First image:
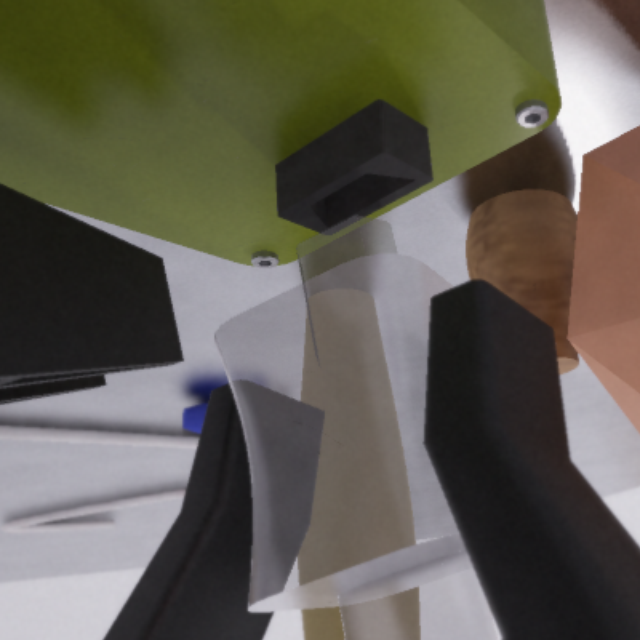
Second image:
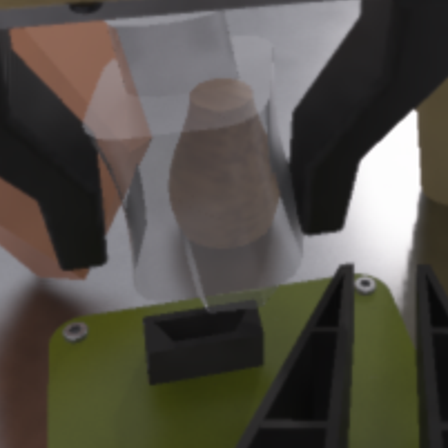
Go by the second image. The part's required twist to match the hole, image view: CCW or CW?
CCW
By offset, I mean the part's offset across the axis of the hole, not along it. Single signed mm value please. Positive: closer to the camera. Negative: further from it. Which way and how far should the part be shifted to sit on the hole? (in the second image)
4
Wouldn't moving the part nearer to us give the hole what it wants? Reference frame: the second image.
Yes
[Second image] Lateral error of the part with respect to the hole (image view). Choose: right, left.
Right
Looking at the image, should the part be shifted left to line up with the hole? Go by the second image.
Yes
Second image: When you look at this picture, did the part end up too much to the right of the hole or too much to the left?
right
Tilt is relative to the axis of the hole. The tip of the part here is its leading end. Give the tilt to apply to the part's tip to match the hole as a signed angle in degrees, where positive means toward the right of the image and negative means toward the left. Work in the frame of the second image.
-9°
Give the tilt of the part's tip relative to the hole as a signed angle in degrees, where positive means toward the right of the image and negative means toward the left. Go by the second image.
+9°
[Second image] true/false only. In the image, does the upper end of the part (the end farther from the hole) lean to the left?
true
